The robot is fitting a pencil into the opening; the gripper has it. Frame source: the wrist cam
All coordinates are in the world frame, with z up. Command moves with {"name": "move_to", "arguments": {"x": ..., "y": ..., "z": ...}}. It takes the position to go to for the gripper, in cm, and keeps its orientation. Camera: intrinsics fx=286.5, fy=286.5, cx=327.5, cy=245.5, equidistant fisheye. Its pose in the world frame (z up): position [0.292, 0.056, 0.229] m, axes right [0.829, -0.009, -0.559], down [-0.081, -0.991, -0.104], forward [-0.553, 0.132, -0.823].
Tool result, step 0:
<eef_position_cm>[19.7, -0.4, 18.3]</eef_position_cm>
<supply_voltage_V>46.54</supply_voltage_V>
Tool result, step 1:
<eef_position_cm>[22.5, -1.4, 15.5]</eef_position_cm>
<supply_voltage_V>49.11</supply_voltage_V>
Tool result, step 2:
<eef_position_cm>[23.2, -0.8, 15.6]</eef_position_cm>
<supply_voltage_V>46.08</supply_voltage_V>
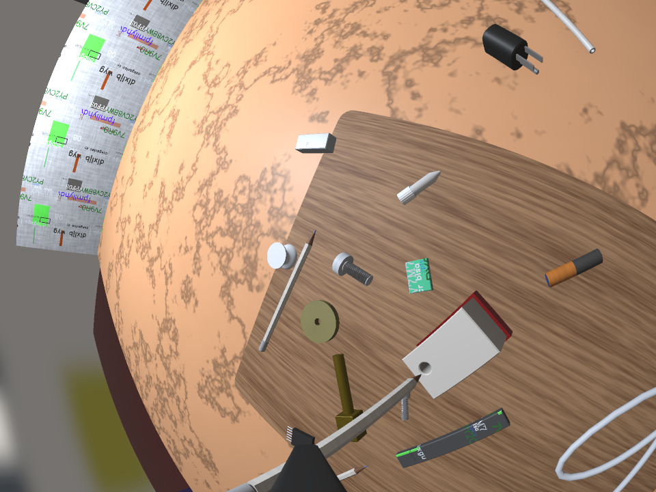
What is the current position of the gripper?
[23.2, -0.8, 15.6]
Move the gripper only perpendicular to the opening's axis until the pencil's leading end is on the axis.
{"name": "move_to", "arguments": {"x": 23.2, "y": -0.6, "z": 15.6}}
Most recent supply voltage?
46.08 V
